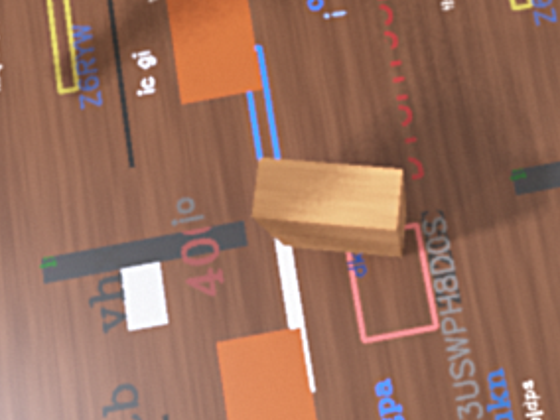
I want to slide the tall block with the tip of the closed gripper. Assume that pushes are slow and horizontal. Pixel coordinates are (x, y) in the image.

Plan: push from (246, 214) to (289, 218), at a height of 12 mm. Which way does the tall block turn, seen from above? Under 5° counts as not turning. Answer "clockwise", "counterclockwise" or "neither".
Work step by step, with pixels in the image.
In the image, it goes mostly right.
The center of mass is at (337, 211). Projected to the push's height, it's at (343, 223).
The push's line passes through the center of mass.
Pushing right, through the center of mass, slides it with almost no turn.
Answer: neither
